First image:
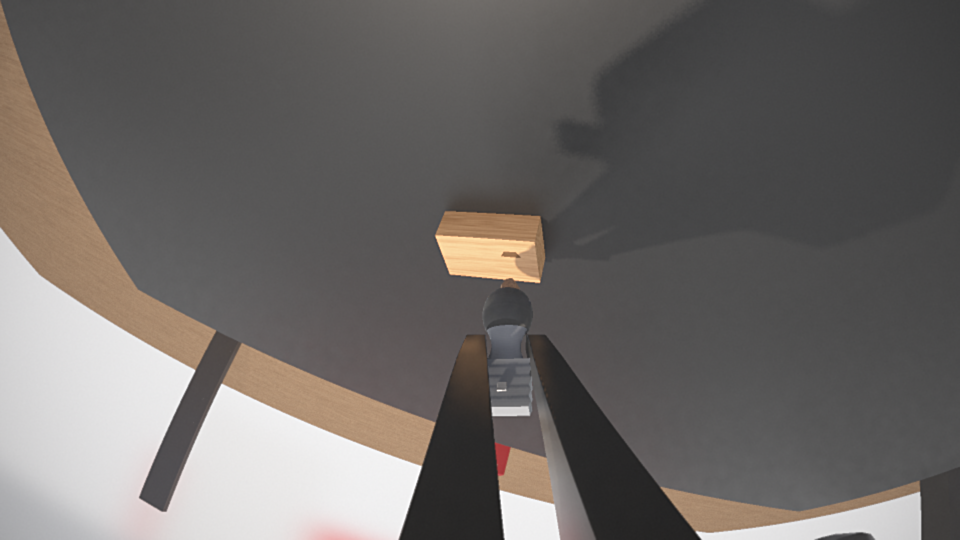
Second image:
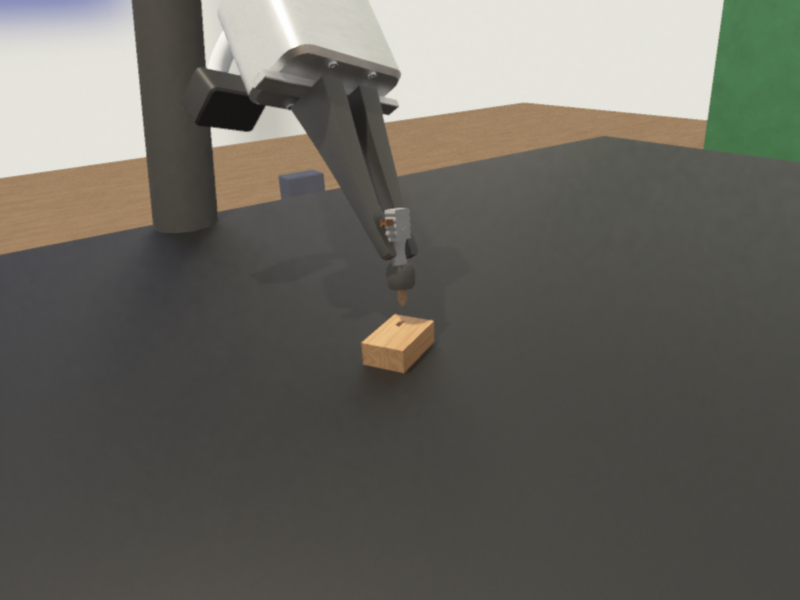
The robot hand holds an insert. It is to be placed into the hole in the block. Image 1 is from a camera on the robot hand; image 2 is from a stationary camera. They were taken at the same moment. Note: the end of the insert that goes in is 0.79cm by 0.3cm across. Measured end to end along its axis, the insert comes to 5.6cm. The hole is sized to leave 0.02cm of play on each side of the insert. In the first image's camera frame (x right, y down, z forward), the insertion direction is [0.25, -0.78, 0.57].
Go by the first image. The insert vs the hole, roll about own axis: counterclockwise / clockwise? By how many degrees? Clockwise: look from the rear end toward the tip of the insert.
0°
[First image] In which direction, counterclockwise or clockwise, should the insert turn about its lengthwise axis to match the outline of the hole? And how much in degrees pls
0°
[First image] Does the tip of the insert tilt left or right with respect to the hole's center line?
Left
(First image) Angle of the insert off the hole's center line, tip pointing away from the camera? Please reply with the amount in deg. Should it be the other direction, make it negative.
9
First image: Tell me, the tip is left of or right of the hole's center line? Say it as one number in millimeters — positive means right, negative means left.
2.1
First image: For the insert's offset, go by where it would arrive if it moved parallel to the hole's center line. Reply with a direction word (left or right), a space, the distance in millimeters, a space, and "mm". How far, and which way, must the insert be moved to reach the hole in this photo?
left 2.1 mm
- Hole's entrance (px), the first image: (510, 254)
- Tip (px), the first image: (509, 279)
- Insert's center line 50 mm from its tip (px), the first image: (503, 395)
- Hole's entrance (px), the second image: (399, 323)
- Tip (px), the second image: (402, 305)
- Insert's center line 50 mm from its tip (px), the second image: (397, 218)
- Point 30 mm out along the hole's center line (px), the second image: (397, 275)
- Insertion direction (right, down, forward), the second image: [0.05, 0.92, 0.40]
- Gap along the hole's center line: 11.2 mm
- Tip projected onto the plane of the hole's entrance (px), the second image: (403, 322)
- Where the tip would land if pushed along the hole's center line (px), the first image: (515, 257)
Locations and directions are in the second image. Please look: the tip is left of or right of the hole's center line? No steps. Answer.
Right
